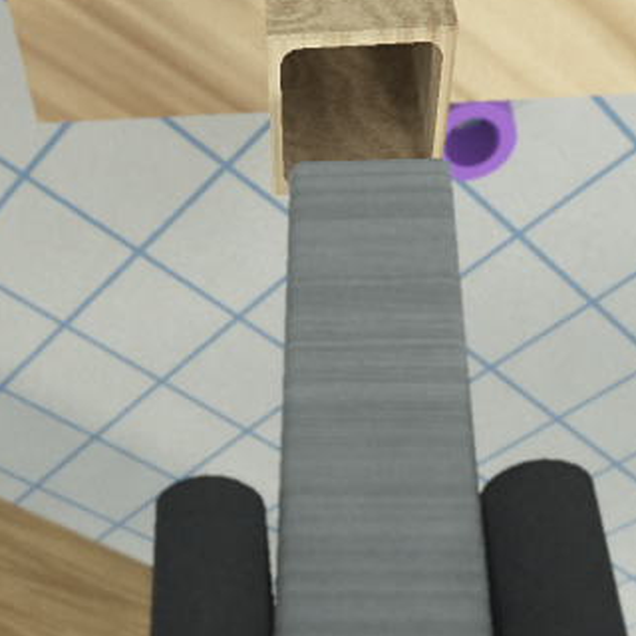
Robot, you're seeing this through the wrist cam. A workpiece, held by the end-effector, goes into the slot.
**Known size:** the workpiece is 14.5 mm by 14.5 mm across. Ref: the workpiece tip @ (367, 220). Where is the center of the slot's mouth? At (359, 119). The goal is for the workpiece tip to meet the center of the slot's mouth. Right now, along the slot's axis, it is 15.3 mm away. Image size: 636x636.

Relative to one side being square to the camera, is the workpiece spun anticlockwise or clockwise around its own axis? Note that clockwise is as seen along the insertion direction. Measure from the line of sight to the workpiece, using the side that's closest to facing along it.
clockwise

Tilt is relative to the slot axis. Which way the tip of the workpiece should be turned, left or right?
It should be turned to the left.

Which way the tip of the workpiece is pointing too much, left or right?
It points too much to the right.
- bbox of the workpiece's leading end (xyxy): [298, 160, 441, 273]
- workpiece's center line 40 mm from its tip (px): (376, 575)
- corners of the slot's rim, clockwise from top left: (279, 49), (445, 40), (429, 181), (283, 188)
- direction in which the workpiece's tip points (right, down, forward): [0.04, -0.85, 0.52]
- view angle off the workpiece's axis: 39°
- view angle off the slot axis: 35°
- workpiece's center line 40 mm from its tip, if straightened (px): (403, 575)
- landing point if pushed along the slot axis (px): (357, 120)
